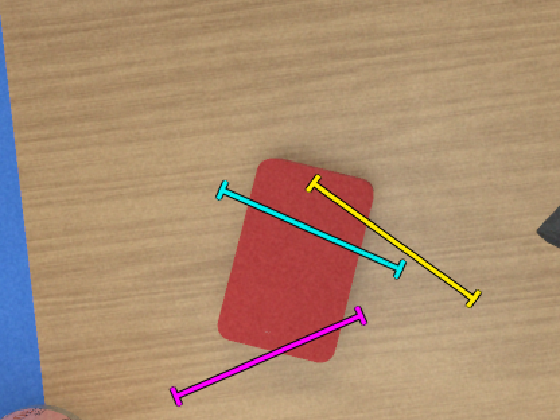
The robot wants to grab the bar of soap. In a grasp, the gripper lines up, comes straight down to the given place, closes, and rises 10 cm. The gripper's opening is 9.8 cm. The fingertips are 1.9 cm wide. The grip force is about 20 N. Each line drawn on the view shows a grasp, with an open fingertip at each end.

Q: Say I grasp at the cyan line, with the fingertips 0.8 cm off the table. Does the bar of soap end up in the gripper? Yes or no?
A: Yes
